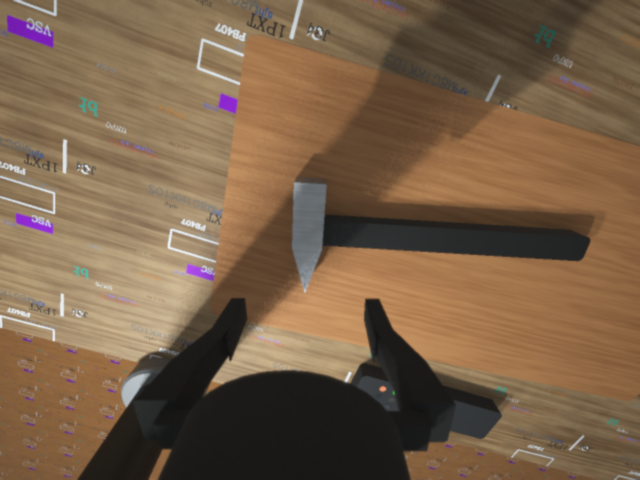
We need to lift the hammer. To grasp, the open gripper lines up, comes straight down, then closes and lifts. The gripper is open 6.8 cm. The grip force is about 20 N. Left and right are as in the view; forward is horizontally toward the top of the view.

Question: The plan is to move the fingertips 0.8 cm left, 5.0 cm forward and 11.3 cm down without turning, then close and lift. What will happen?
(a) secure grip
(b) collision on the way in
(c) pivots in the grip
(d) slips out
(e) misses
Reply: a

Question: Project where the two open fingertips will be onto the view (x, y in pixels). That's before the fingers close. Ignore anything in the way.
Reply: [263, 184] and [341, 184]

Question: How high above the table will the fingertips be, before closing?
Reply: 0.6 cm

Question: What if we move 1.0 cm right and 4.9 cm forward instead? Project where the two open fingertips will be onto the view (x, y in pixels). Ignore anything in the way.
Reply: [257, 228] and [389, 228]

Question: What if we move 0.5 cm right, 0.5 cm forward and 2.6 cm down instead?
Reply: [263, 278] and [367, 278]
